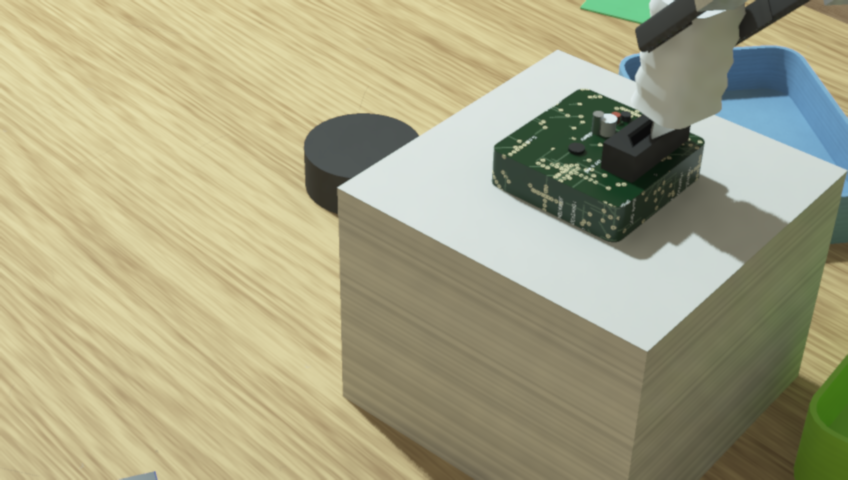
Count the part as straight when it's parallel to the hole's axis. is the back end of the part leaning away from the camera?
no
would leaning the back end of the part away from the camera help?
yes
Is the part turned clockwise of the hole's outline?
Yes.
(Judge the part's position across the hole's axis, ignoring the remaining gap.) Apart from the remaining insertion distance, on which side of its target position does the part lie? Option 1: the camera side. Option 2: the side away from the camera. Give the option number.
2
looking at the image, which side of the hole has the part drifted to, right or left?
right
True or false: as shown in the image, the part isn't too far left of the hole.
True
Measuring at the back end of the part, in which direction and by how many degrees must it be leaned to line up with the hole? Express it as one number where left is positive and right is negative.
+3.4°
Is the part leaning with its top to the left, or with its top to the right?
Top to the right
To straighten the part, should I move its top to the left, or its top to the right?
Top to the left
